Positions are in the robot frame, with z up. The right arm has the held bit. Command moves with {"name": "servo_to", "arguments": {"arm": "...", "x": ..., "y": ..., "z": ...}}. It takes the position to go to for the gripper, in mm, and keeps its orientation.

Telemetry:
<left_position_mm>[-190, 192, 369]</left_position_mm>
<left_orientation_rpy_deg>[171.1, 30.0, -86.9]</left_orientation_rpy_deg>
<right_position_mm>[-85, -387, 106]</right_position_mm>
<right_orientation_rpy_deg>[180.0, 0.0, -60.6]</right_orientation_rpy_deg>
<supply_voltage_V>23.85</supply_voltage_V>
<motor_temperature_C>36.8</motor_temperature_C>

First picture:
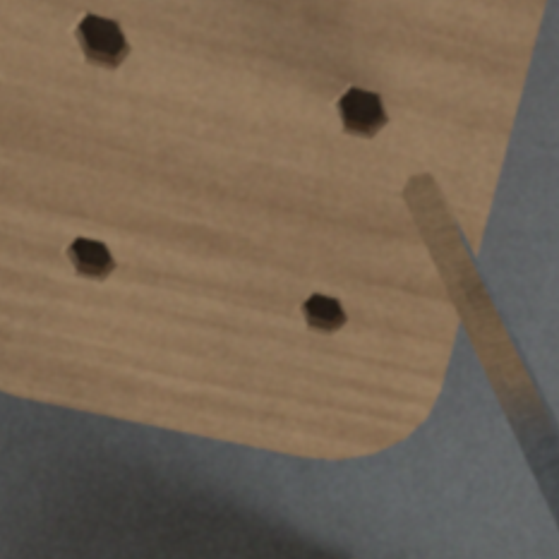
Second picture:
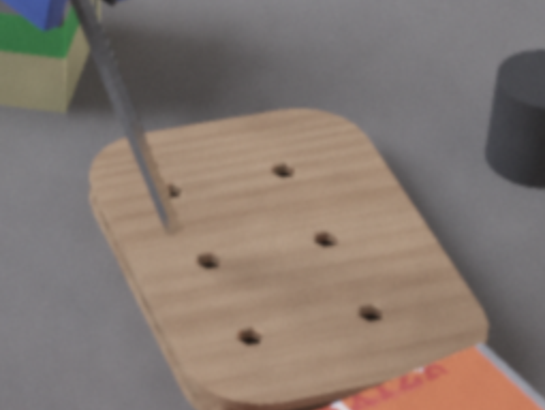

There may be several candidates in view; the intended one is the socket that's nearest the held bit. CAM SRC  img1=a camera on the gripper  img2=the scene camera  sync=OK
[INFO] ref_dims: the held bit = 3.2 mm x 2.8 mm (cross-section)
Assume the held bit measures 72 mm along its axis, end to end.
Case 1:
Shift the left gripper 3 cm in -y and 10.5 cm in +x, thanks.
{"name": "servo_to", "arguments": {"arm": "left", "x": -85, "y": 162, "z": 369}}
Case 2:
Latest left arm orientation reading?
[171.1, 30.0, -86.9]
